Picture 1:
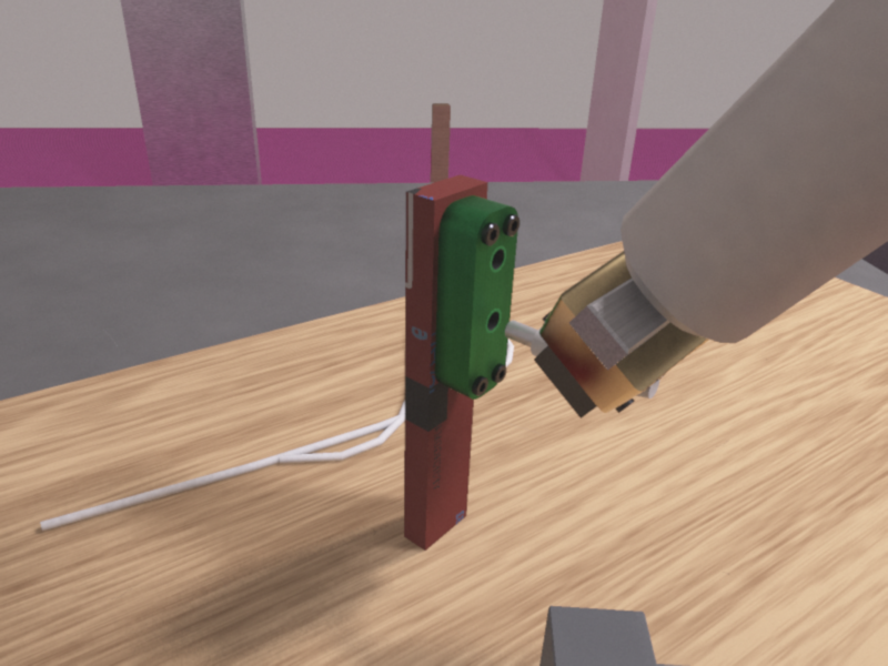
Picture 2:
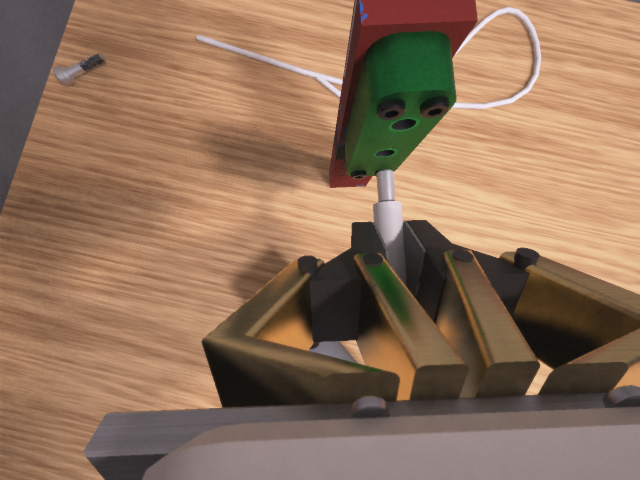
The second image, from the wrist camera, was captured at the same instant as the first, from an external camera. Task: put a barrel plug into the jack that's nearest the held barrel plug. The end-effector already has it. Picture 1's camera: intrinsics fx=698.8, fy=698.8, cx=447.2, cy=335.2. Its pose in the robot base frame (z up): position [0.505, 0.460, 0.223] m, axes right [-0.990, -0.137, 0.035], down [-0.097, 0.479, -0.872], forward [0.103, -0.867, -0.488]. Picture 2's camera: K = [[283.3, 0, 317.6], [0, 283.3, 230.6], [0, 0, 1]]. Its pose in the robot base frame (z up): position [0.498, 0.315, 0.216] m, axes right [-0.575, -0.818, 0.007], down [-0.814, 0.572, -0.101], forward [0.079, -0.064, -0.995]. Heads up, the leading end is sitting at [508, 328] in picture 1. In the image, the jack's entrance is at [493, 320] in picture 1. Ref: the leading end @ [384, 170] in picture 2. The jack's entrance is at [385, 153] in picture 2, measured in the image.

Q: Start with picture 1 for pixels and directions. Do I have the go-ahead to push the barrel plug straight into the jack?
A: Yes. It's lined up and straight, so push it straight in.
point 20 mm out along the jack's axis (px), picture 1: [550, 344]
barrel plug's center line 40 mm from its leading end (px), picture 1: [633, 379]
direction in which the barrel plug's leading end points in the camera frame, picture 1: [-0.76, -0.34, 0.56]
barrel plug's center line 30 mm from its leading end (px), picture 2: [390, 263]
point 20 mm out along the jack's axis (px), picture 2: [390, 213]
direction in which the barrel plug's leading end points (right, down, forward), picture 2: [-0.04, -0.99, 0.11]
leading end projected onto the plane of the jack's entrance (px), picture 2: [383, 153]
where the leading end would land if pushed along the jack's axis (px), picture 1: [492, 321]
